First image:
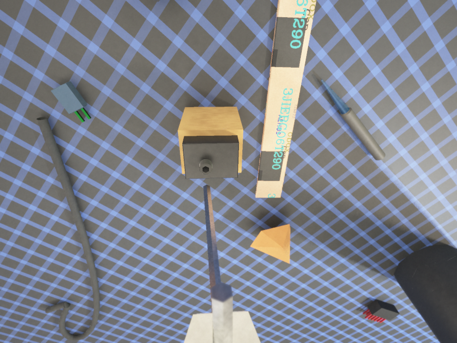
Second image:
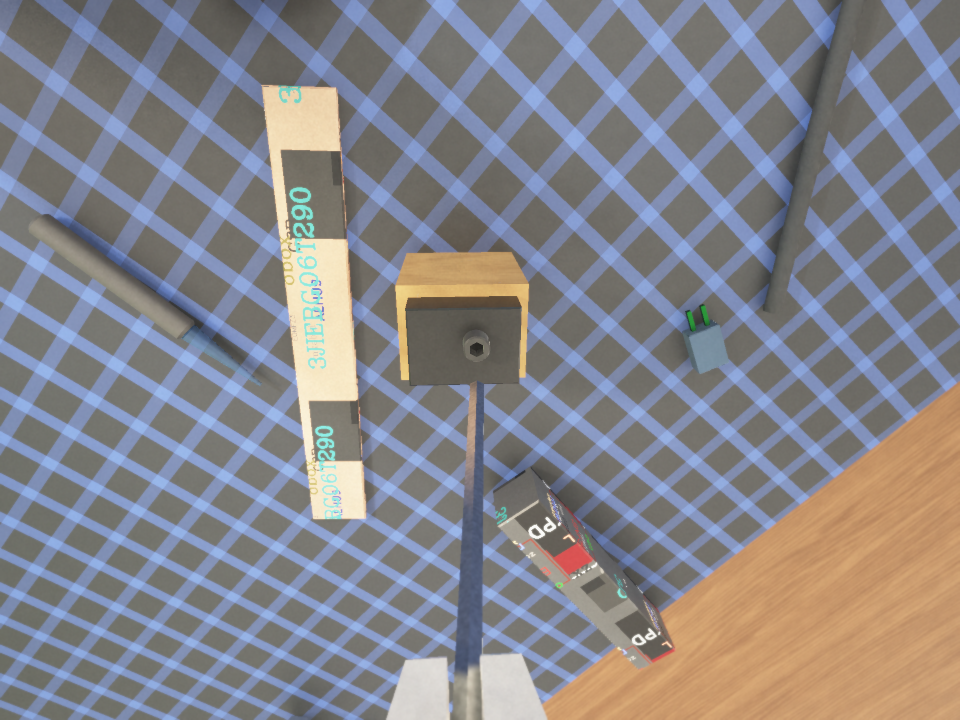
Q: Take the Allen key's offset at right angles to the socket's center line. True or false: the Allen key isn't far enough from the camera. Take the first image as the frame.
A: True
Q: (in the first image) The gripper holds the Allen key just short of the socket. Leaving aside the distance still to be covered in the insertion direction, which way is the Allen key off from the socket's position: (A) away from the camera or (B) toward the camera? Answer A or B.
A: B
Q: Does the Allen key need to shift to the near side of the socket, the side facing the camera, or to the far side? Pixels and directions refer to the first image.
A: far
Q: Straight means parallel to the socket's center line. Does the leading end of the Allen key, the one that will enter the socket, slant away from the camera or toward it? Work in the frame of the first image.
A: away
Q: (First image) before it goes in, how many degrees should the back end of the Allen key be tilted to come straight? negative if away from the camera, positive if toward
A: -5°
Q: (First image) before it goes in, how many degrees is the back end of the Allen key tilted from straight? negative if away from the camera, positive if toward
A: +5°
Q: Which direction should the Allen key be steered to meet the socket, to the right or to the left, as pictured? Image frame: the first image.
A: It should be steered to the left.
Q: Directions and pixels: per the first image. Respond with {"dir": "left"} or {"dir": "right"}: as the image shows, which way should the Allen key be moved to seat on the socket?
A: {"dir": "left"}
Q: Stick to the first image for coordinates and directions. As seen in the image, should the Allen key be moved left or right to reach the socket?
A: Left
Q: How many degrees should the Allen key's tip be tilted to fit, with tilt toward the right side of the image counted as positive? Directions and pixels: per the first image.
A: 4°
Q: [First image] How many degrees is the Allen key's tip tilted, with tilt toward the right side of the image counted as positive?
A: -4°
